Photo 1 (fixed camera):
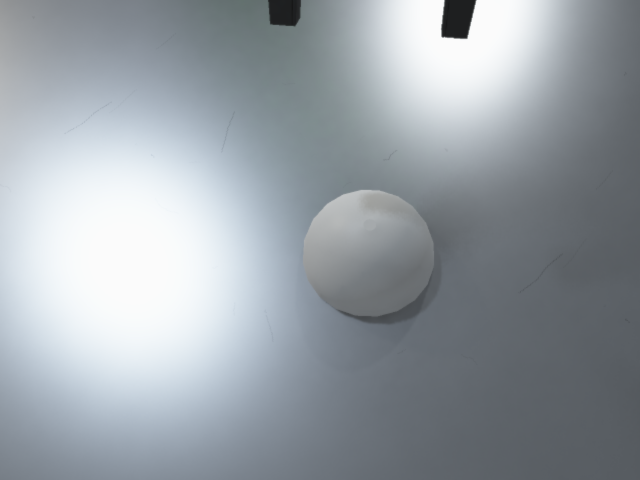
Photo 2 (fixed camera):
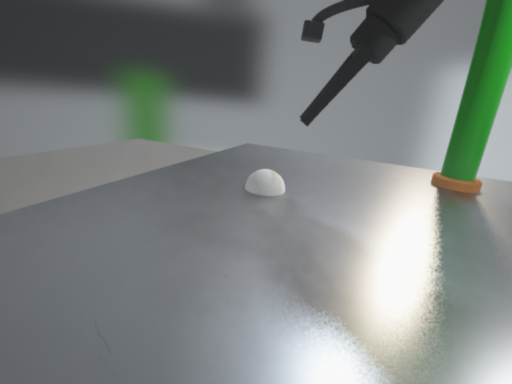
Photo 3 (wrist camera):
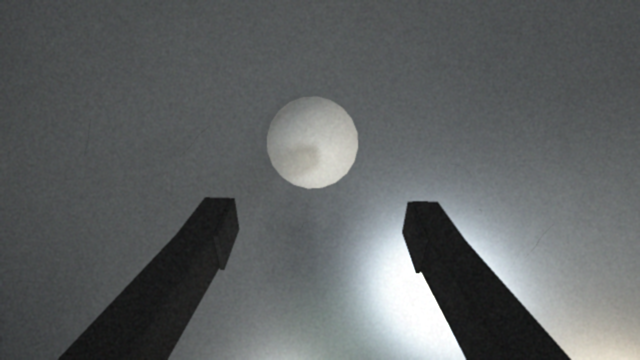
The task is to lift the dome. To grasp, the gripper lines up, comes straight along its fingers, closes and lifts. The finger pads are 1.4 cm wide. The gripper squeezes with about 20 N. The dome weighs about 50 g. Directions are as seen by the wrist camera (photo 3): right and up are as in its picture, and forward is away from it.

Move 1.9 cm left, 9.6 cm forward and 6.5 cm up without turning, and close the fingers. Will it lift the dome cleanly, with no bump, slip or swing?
No.
